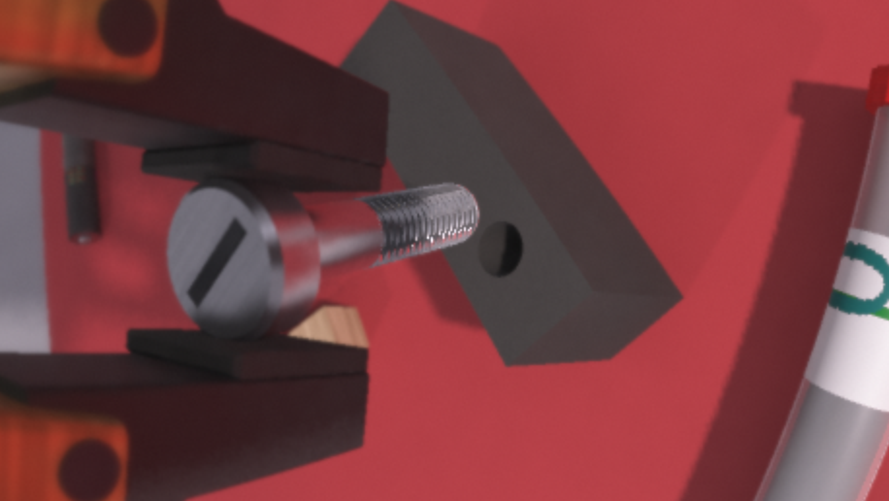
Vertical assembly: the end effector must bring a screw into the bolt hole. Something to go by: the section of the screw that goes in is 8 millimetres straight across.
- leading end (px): [453, 213]
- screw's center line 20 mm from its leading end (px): [361, 233]
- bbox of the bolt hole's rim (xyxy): [478, 221, 523, 277]
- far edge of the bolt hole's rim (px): [478, 245]
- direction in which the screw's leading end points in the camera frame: [0.69, -0.08, 0.72]
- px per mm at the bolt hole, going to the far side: 4.9
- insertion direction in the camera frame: [0.79, 0.14, 0.59]
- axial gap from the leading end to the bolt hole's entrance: 25.4 mm
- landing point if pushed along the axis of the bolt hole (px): [556, 232]

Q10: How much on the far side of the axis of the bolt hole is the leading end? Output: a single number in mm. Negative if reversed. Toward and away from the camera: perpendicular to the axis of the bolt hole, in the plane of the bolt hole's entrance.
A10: -10.3

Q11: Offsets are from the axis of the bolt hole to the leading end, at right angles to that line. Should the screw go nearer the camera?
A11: No

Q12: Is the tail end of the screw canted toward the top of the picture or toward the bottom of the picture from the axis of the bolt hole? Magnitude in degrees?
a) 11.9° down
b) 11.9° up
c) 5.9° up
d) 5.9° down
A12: a

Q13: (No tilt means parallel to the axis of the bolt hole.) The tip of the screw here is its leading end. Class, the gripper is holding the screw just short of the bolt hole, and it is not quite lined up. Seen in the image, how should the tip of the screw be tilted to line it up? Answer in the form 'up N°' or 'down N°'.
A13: down 11.9°

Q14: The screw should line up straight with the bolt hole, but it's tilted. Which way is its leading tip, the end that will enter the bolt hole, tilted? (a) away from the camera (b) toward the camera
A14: a

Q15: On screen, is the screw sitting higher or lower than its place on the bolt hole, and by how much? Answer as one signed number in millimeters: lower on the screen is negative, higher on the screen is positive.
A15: +4.0 mm
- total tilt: 15.8°
